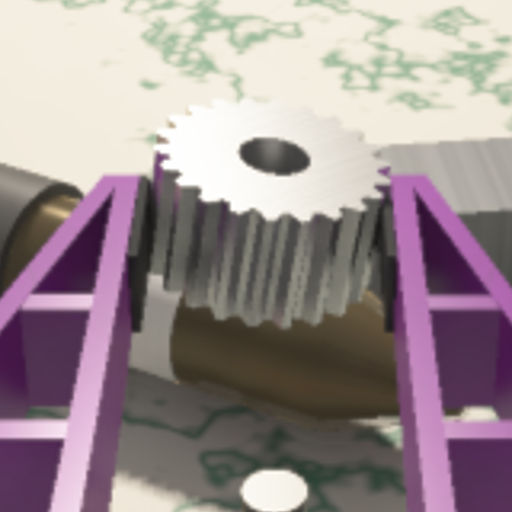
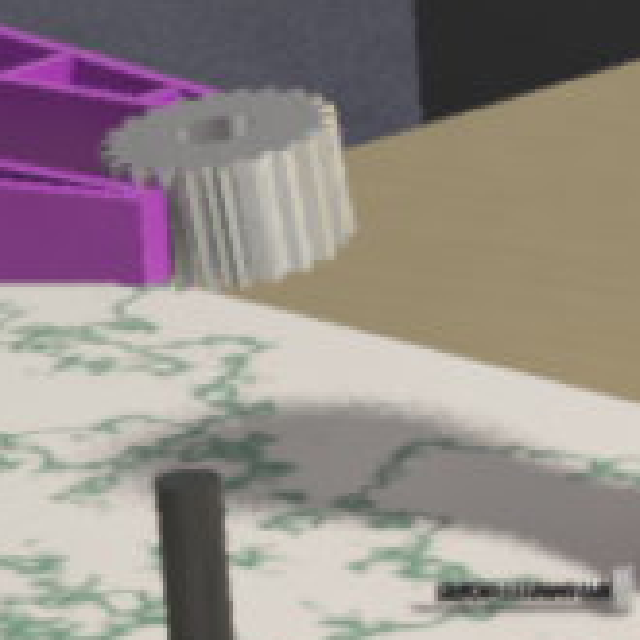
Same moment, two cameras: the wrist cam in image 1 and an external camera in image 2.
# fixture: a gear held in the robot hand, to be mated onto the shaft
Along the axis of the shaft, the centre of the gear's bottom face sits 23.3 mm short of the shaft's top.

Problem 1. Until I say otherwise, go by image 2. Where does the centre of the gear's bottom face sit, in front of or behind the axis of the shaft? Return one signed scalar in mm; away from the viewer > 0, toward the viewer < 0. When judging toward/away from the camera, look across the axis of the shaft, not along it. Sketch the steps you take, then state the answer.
Image 2: bottom at [237, 245], shaft at [187, 478]
Image 1: bottom at [256, 259], shaft at [274, 490]
Let g be the gap along the axis, d the offset away from image 2's camera, and s the offset to the right in image 2
s ≈ 6.4 mm
In image 2 it looks 21.3 mm out along the axis: 0.95 g + 0.3 d = 21.3
In image 1 it looks -1.6 mm across the axis (right is positive): -0.79 d - 0.62 s = -1.6
Solving: g = 23.4 mm, d = -3.0 mm
Answer: -3.0

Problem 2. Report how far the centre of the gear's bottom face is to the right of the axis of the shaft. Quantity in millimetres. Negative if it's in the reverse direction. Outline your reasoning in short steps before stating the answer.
Bottom at [237, 245], shaft at [187, 478]
Gap along the axis ≈ 23.3 mm
Pushed straight on, it lands at [256, 483]
Its miss has a component of 67.8 px to the right
Scale that way ≈ 10.57 px/mm
Offset = 67.8 / 10.57 = 6.4 mm
Answer: +6.4

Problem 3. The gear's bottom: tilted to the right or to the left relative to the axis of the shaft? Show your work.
Bottom at [237, 245]
10 mm back along its center line: [219, 145]
If it were straight, that would be at [229, 141]
The difference has a component of 10.4 px to the left
At about 10.83 px/mm, that's 10.4 / 10.83 = 1.0 mm
Its rear end leans asin(1.0 / 10) = 6° that way, so its bottom points to the right
Answer: Right

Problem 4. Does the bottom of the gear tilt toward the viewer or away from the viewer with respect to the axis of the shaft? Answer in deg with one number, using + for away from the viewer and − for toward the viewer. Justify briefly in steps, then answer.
If it were straight, the gear would be seen about 76° from end-on
It's seen about 69° from end-on
Its rear end leans 76 - 69 = 7° toward the viewer, so its bottom points away from the viewer
Answer: +7
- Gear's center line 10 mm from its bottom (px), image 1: [271, 171]
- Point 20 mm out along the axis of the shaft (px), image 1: [273, 329]
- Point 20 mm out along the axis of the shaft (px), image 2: [171, 276]
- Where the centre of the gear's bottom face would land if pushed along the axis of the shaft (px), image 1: [259, 446]

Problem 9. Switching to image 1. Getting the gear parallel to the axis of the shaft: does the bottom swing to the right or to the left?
Right

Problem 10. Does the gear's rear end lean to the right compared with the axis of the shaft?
Yes
